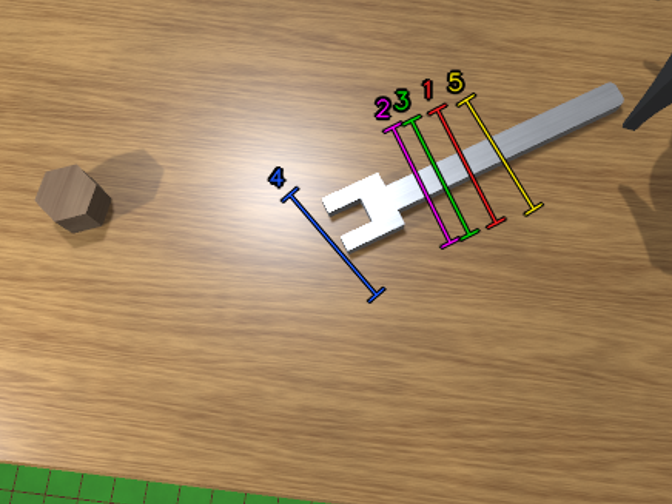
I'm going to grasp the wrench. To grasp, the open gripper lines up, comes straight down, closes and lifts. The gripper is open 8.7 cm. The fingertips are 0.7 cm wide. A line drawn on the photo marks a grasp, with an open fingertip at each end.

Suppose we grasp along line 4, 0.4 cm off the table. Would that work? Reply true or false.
false
